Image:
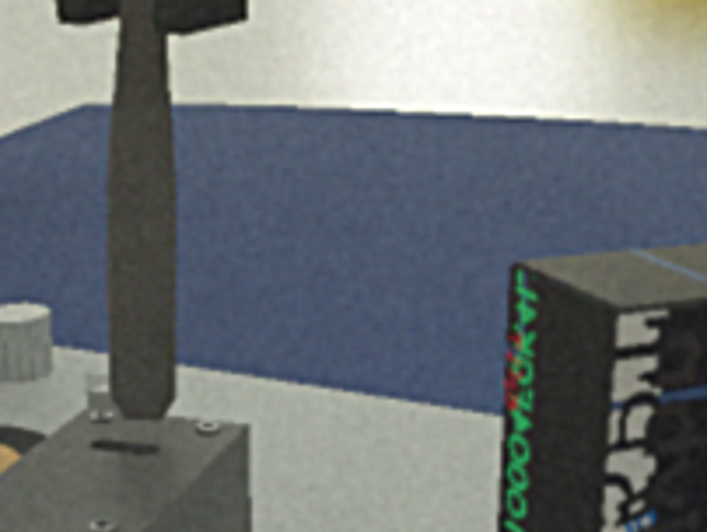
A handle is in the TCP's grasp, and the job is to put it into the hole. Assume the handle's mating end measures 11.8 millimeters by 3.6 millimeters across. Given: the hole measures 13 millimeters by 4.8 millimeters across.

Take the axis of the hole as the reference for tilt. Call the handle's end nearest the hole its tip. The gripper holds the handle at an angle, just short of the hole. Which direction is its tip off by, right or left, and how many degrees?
Left, 2 degrees
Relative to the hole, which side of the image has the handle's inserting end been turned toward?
Left
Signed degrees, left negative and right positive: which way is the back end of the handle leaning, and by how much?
+2°
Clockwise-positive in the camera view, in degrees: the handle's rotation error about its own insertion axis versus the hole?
-10°
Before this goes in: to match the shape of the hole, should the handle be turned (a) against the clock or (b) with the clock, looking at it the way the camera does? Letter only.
b
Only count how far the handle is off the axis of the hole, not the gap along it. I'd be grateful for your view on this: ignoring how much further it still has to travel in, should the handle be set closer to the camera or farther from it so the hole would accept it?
closer
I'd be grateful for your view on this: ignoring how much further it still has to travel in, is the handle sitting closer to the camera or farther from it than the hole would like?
farther
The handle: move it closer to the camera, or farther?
Closer
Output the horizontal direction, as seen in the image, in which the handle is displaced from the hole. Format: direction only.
right
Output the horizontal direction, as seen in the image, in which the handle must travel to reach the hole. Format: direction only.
left
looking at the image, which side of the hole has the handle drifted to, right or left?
right
